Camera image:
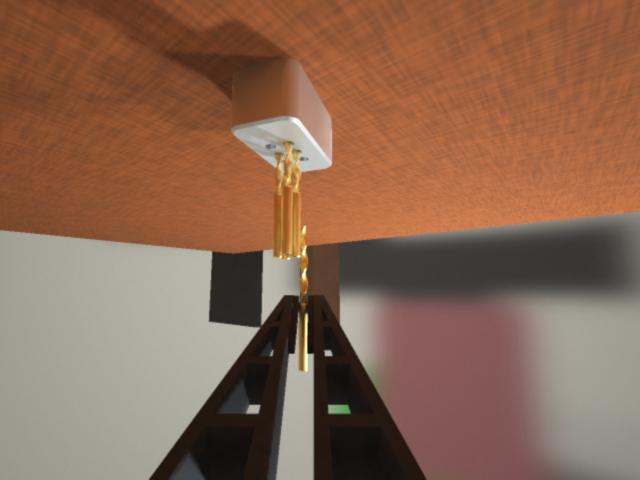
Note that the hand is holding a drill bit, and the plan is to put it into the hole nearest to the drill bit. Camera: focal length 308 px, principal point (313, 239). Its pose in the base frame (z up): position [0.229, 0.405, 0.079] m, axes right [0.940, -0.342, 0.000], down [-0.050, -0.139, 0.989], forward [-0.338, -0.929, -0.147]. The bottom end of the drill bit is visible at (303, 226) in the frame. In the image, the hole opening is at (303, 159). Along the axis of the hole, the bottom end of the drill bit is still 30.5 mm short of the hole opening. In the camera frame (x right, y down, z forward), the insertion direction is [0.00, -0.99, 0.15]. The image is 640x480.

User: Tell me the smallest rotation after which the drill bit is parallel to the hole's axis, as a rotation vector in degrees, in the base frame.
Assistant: [0, 0, 0]
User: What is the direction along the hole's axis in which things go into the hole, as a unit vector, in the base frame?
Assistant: [0.00, 0.00, -1.00]
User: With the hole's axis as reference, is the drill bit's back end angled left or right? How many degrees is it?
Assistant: 0°
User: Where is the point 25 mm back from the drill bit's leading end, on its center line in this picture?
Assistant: (303, 284)
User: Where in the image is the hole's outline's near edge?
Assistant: (303, 157)
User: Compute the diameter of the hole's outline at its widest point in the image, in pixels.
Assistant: 10
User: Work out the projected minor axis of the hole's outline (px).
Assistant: 4
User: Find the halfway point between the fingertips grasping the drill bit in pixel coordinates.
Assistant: (303, 299)
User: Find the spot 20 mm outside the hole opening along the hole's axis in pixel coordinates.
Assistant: (303, 202)
